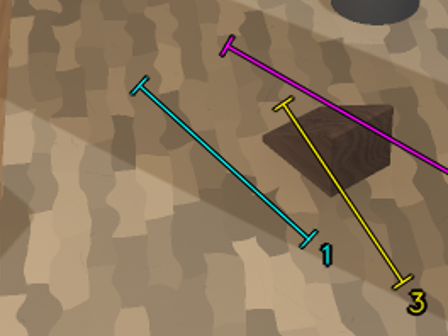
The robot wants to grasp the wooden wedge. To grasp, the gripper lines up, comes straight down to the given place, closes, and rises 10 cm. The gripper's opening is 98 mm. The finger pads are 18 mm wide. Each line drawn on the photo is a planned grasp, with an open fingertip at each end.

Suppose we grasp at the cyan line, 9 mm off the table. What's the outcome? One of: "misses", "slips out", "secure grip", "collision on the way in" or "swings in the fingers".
misses
